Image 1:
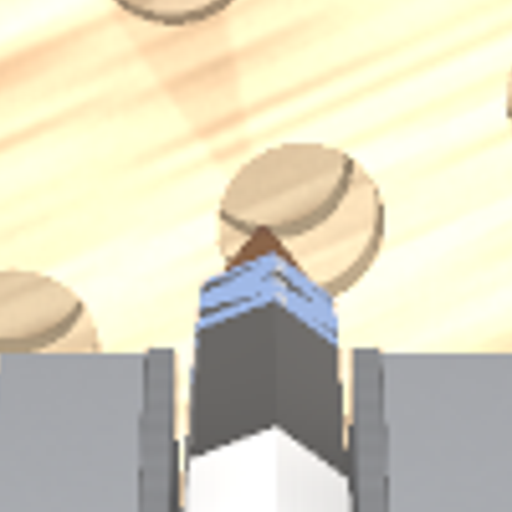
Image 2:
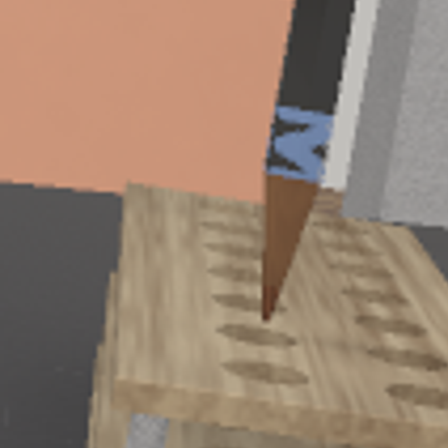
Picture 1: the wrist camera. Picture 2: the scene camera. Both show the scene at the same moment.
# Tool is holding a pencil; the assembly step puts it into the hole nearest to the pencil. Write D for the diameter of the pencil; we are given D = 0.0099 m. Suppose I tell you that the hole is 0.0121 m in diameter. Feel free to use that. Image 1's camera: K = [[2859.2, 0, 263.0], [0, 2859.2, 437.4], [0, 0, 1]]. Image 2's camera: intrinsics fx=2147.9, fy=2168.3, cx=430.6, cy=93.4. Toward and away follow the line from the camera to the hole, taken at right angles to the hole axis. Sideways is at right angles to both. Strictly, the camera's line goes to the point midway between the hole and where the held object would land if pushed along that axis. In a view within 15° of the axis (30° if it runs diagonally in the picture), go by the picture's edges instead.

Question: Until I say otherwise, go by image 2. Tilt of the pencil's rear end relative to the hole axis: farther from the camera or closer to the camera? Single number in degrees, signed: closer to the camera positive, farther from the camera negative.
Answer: -6
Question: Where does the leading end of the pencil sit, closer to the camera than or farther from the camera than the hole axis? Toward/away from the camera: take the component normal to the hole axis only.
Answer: farther
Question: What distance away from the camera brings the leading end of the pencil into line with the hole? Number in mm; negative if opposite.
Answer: -2.7
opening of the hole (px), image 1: (300, 224)
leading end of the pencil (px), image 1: (263, 231)
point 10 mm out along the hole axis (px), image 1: (316, 262)
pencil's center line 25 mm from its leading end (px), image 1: (263, 344)
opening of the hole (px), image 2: (257, 335)
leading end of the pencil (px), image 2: (266, 322)
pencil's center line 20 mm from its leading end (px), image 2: (290, 186)
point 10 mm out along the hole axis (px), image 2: (269, 268)
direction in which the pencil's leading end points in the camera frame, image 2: [-0.18, 0.98, -0.01]
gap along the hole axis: 1.6 mm
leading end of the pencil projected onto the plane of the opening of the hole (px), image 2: (264, 332)
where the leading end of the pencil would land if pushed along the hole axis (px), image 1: (261, 226)
